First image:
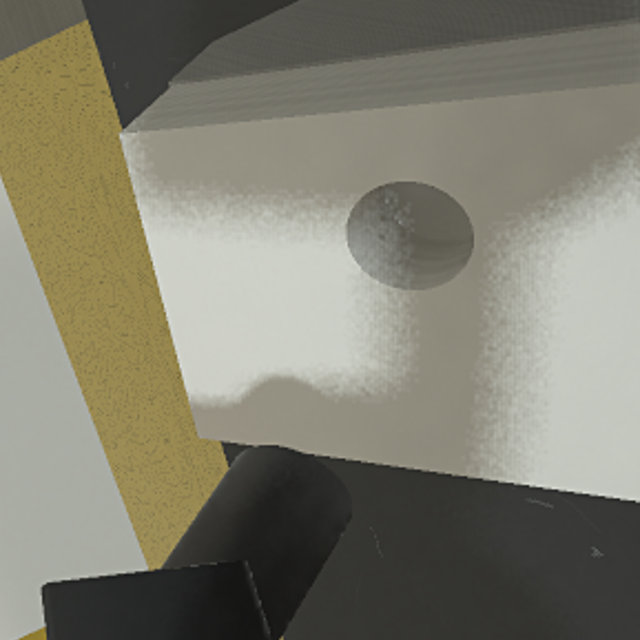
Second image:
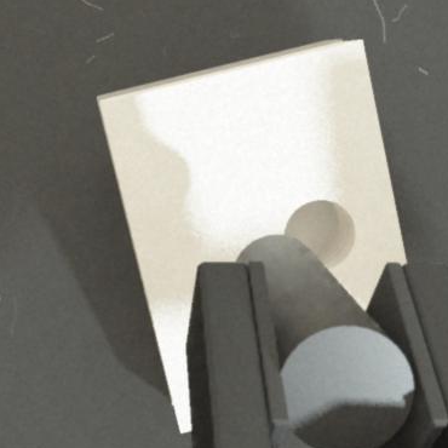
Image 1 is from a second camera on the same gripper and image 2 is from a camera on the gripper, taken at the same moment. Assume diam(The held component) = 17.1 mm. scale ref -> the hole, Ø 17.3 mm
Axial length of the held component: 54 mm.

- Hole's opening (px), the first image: (407, 237)
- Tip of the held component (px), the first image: (290, 491)
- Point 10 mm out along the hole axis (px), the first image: (380, 275)
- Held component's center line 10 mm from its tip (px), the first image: (257, 542)
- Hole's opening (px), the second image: (319, 235)
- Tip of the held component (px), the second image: (276, 277)
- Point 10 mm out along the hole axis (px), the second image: (331, 244)
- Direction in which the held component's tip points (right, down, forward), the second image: [0.02, -0.13, 0.99]
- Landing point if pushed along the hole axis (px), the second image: (243, 237)
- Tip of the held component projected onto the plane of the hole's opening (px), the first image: (390, 342)
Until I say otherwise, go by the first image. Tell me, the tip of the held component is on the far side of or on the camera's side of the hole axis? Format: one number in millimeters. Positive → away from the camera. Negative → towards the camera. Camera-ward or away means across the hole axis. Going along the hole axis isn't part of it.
17.3
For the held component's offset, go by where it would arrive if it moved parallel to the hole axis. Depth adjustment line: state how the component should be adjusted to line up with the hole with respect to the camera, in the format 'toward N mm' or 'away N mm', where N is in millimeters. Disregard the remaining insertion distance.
toward 17.3 mm
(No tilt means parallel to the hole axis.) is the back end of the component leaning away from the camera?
yes
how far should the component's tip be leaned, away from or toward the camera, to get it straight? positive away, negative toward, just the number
+3°
